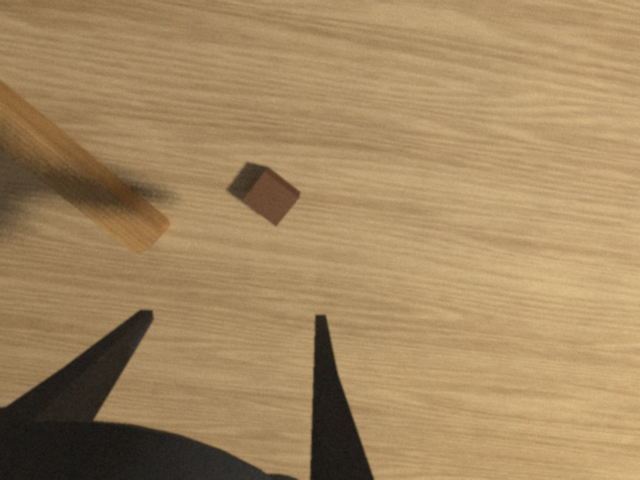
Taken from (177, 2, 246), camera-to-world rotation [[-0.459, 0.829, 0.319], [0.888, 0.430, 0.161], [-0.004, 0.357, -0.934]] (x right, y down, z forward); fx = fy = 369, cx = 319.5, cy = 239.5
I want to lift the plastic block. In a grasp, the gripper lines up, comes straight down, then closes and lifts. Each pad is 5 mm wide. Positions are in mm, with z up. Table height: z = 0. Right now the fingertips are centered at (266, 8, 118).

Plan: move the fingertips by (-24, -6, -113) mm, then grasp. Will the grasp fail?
No.

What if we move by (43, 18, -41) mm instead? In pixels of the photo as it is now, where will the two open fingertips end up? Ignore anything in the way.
(192, 346) and (309, 350)

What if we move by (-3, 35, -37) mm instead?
(252, 298) and (380, 302)

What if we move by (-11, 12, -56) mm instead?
(224, 250) and (345, 253)

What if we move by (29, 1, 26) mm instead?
(101, 415) and (280, 419)
